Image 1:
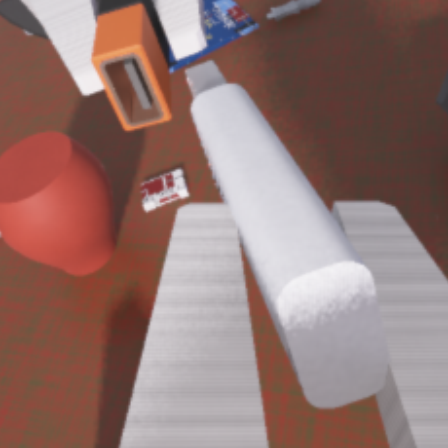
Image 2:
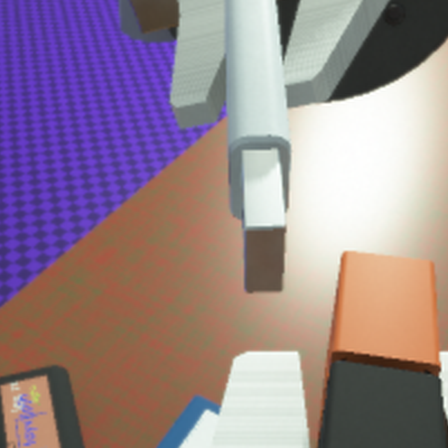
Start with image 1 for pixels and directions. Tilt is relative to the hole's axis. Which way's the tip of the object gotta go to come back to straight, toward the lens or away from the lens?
Toward

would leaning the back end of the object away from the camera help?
yes

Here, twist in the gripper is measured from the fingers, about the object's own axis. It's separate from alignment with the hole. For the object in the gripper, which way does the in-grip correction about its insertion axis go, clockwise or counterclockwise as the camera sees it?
clockwise

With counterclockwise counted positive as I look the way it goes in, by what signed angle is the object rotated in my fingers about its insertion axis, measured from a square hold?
17.6°

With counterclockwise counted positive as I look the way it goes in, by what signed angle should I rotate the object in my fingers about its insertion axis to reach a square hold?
-17.6°

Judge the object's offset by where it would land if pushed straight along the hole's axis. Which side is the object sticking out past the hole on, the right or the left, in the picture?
right

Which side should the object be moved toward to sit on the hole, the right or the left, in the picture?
left

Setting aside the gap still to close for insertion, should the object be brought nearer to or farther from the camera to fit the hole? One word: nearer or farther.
farther

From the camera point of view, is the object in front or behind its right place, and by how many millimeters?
In front, 2.9 mm

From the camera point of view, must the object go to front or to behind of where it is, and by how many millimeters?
To behind, 2.9 mm

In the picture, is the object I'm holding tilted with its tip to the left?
Yes
